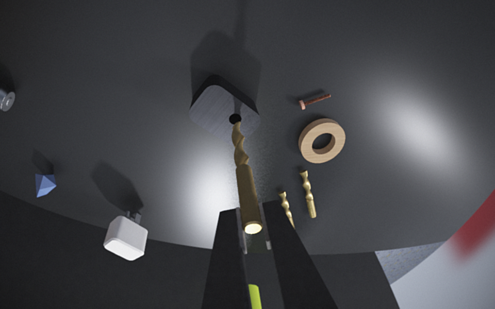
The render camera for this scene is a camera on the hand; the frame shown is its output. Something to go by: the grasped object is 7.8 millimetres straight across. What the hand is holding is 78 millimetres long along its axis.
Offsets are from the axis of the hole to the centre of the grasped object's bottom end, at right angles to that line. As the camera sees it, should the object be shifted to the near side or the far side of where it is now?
the near side
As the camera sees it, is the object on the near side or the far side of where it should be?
the far side
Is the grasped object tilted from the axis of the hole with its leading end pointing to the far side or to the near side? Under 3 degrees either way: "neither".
neither
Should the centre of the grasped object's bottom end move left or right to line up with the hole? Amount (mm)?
left, 0.1 mm
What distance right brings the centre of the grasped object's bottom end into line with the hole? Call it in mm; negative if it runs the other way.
-0.1
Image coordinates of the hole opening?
(235, 119)
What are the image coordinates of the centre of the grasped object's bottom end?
(236, 126)
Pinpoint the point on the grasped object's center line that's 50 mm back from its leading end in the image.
(244, 179)
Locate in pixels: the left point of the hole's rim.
(228, 120)
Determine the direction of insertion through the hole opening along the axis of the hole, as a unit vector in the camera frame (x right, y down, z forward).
[-0.11, -0.59, 0.80]
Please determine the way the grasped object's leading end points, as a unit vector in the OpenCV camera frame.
[-0.11, -0.59, 0.80]
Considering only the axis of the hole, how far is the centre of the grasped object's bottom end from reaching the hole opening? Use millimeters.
3.8 mm
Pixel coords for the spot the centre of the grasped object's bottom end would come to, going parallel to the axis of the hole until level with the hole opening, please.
(235, 123)
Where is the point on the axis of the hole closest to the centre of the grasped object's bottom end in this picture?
(235, 121)
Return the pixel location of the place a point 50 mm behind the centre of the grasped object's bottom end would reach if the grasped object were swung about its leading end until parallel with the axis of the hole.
(244, 179)
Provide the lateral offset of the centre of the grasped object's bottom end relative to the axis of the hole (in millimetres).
3.0 mm
